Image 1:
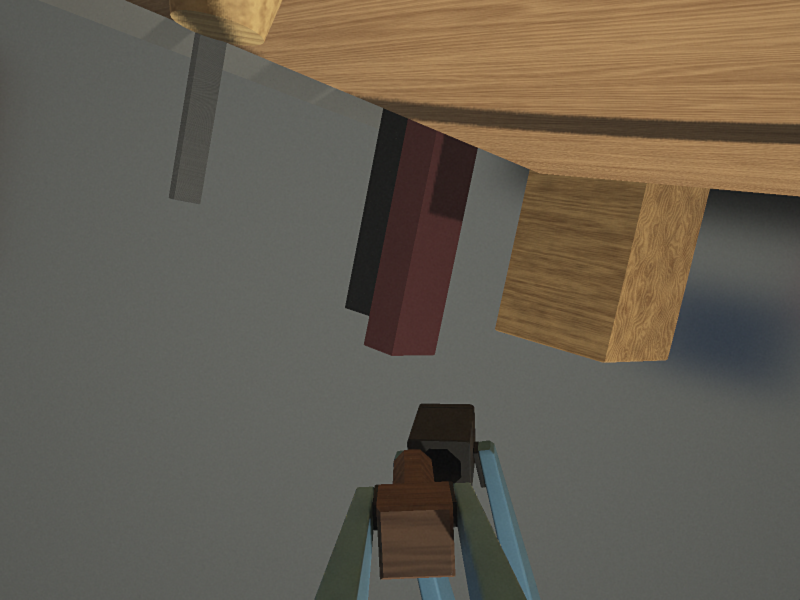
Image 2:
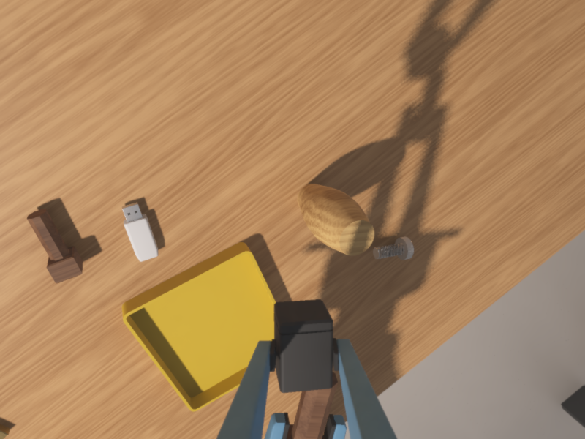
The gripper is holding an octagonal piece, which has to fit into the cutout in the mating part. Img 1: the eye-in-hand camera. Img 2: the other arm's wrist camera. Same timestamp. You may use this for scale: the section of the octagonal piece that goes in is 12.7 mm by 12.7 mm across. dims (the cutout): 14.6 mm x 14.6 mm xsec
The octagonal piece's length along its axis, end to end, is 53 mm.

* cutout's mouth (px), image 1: (439, 468)
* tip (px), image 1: (412, 467)
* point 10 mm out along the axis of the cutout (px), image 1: (435, 484)
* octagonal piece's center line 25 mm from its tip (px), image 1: (414, 498)
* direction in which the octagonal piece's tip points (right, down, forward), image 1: [0.00, -0.09, 1.00]
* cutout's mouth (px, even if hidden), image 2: (302, 376)
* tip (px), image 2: (322, 376)
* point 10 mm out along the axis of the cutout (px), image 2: (302, 397)
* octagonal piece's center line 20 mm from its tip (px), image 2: (312, 412)
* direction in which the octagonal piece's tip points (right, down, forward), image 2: [0.19, -0.91, -0.36]
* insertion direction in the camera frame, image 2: [-0.01, -0.97, -0.23]
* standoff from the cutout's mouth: 1.7 mm
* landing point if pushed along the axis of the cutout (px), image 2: (322, 373)
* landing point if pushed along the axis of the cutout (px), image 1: (413, 465)
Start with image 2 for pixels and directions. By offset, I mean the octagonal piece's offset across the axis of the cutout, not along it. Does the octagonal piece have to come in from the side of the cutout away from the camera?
Yes
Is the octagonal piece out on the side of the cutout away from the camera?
Yes
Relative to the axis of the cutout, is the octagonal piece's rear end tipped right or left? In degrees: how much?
11 degrees left
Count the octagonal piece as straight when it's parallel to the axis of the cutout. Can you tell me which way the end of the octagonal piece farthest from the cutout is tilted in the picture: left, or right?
Left
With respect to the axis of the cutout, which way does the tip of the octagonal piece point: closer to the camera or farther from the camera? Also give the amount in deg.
7 degrees closer
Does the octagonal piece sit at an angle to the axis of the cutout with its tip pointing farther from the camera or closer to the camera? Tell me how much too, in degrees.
7 degrees closer
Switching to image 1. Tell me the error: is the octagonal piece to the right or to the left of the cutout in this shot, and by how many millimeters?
To the left, 8.6 millimeters
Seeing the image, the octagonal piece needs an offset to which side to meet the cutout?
The right
